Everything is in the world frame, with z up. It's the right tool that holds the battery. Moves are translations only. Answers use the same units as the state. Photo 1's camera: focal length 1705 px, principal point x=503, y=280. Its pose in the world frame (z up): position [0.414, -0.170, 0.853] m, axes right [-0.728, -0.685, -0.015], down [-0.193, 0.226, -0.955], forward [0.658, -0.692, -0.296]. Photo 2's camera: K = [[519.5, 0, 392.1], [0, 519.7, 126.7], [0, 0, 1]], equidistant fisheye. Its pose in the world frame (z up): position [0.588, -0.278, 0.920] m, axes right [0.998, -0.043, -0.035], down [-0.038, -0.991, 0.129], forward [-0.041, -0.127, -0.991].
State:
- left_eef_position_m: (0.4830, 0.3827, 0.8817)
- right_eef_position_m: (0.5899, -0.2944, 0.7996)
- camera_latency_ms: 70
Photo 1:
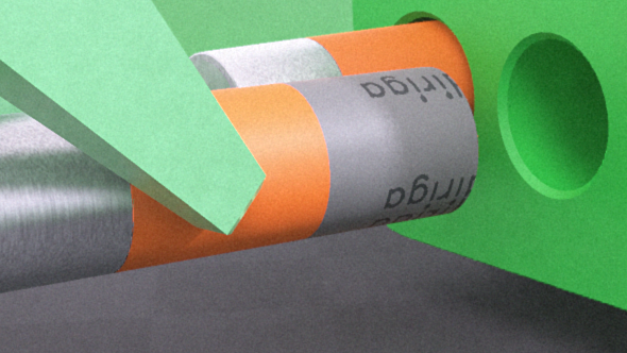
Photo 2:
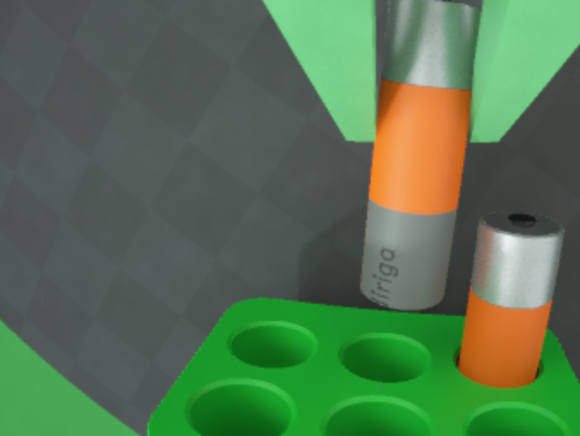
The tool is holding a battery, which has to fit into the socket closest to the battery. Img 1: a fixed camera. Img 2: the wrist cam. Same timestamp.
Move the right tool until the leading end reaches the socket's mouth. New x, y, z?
(0.5848, -0.3132, 0.8007)
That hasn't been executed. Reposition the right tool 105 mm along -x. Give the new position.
(0.4849, -0.2944, 0.7996)
